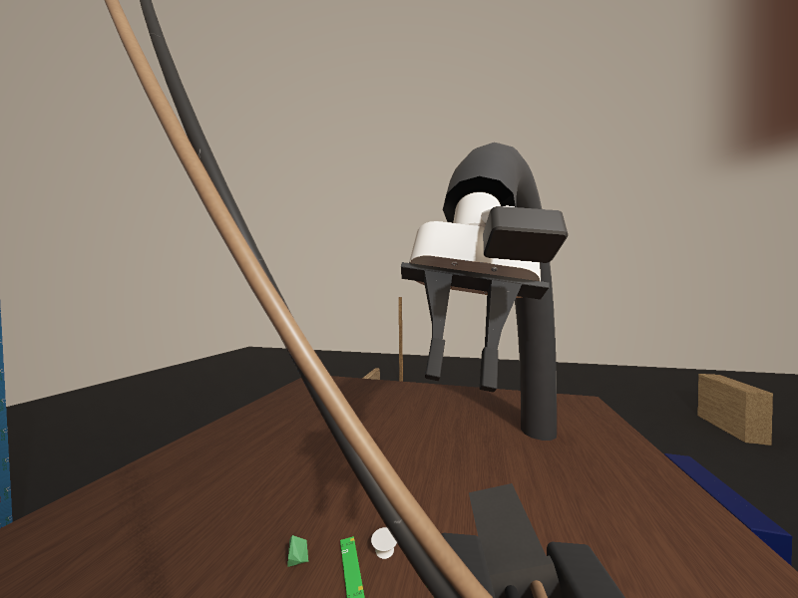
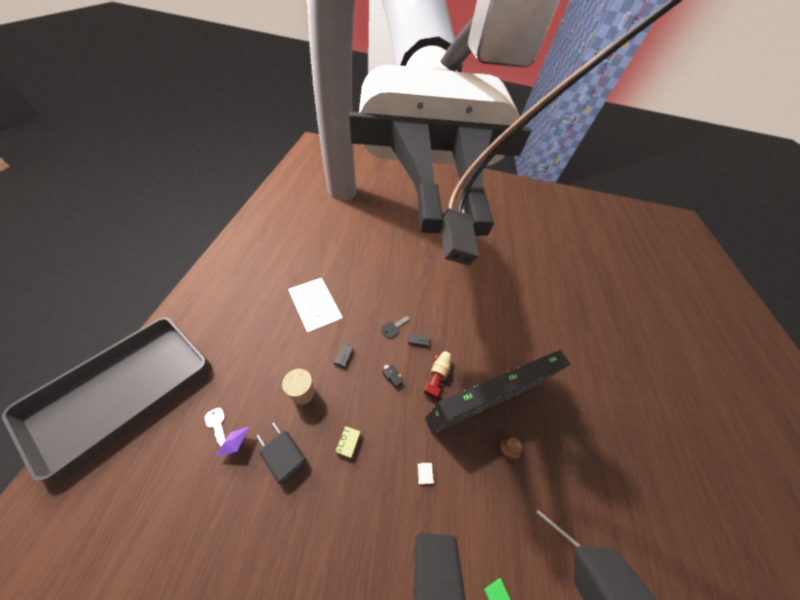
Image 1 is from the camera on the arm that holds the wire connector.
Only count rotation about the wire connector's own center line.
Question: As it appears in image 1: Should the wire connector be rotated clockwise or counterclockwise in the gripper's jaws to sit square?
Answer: Clockwise

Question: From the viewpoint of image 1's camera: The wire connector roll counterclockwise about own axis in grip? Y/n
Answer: Yes

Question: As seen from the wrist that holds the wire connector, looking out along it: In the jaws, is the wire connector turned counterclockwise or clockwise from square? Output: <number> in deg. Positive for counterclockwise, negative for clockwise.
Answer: 17

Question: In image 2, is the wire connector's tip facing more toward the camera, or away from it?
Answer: Toward
